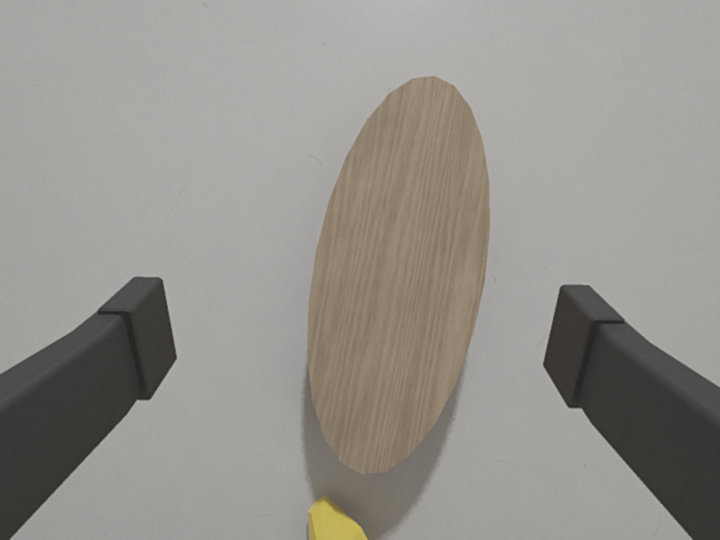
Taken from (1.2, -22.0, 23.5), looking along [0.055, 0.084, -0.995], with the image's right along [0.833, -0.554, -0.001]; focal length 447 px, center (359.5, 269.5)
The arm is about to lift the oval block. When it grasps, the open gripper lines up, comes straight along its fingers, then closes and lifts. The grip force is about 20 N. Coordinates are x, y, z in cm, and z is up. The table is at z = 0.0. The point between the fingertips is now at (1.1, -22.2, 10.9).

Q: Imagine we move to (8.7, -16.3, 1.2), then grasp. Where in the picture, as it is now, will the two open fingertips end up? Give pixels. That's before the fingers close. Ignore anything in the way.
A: (318, 140) and (524, 143)

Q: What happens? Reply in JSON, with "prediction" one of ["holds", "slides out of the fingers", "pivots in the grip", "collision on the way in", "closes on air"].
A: {"prediction": "holds"}
